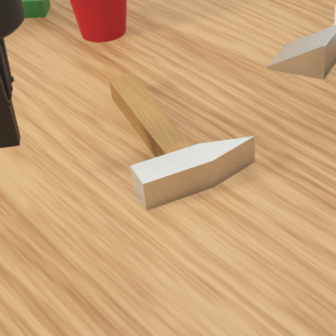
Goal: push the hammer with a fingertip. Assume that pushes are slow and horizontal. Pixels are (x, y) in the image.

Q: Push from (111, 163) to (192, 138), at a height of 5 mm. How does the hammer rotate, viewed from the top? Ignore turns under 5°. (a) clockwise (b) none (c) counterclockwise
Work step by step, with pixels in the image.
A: In the image, it goes mostly right.
The center of mass is at (183, 167). Projected to the push's height, it's at (184, 175).
The push's line passes above the center of mass.
Pushing right, above the center of mass, turns it clockwise.
Answer: a
